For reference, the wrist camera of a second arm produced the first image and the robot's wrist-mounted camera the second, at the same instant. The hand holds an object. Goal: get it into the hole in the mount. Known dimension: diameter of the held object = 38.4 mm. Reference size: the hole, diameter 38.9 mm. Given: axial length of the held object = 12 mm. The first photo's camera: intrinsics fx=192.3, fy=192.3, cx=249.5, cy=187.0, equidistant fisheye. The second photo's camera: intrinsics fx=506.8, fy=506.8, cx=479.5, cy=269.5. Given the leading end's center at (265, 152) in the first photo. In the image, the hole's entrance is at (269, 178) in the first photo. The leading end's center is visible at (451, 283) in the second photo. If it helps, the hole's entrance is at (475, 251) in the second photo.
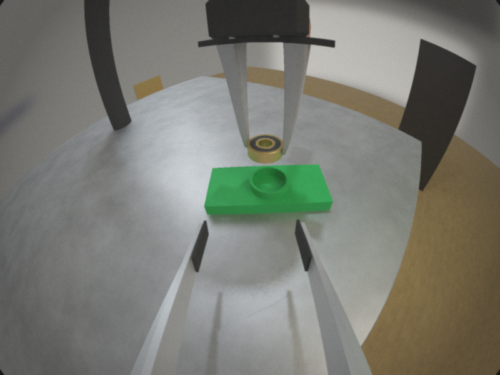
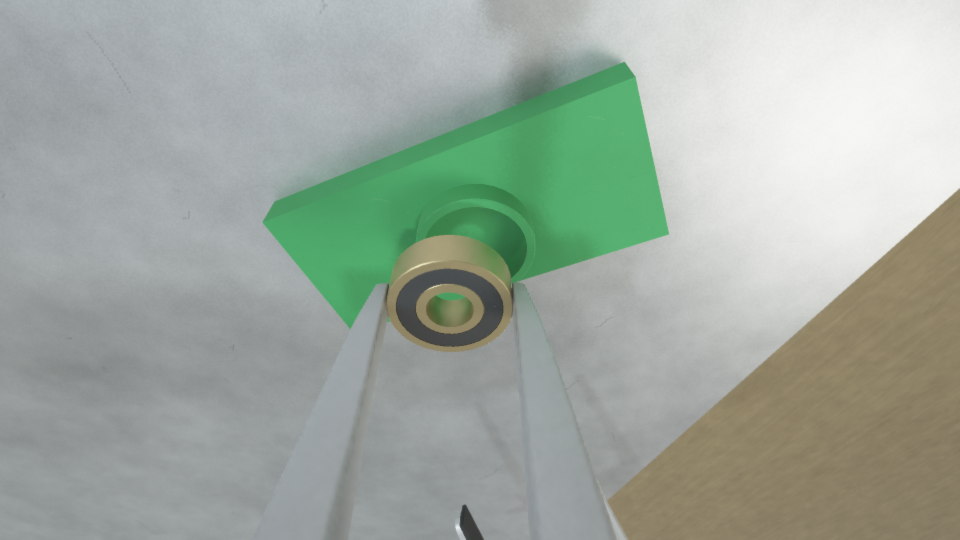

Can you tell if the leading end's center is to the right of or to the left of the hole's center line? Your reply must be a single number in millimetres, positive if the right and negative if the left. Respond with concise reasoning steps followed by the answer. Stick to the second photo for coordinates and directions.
Leading end at (451, 283), hole at (475, 251)
Gap along the axis ≈ 28.5 mm
Pushed straight in, it lands at (454, 232)
Its miss has a component of 21.7 px to the left
Scale that way ≈ 2.7 px/mm
Offset = 21.7 / 2.7 = 8.0 mm
=> -8.0
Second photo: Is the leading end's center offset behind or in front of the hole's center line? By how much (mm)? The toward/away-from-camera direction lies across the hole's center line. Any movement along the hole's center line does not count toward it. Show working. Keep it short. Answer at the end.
The second photo: leading end at (451, 283), hole at (475, 251)
The first photo: leading end at (265, 152), hole at (269, 178)
Let g be the gap along the axis, d the offset away from the second photo's camera, and s the offset to the right in the second photo
s ≈ -8.1 mm
In the second photo it looks 10.5 mm out along the axis: 0.6 g + 0.8 d + 0.03 s = 10.5
In the first photo it looks 28.0 mm out along the axis: 0.74 g - 0.64 d - 0.23 s = 28.0
Solving: g = 28.5 mm, d = -7.9 mm
=> in front, 7.9 mm
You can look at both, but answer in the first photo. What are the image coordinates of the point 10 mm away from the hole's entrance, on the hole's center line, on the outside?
(269, 172)
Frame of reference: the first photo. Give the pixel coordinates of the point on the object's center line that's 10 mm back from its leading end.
(265, 144)
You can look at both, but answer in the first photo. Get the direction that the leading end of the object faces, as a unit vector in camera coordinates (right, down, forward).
[0.05, 0.70, 0.71]
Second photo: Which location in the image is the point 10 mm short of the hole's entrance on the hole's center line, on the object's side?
(475, 267)
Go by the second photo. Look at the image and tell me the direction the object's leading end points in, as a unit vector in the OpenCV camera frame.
[-0.01, -0.63, 0.77]
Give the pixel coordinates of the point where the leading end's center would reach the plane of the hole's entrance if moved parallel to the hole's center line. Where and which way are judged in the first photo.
(265, 172)
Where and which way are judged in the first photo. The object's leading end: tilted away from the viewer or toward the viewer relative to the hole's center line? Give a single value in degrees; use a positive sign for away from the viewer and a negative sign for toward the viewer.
0
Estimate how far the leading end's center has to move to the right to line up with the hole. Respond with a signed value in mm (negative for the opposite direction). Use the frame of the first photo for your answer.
4.6
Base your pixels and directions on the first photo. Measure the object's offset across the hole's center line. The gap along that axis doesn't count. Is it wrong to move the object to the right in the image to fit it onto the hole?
No
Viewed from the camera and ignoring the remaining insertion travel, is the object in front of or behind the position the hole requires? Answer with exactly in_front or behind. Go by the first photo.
behind
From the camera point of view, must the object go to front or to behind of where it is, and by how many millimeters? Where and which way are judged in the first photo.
To front, 10.4 mm
